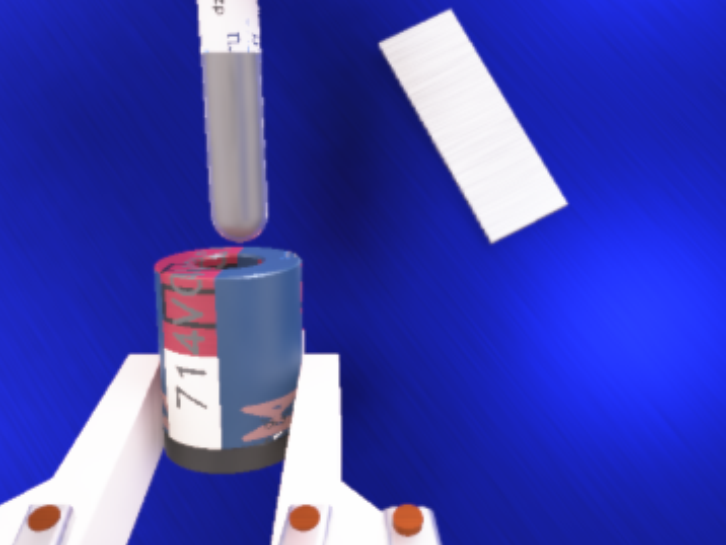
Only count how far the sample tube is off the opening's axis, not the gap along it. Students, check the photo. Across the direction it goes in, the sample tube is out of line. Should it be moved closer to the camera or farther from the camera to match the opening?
Farther
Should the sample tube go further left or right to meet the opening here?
left
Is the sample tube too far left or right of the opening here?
right
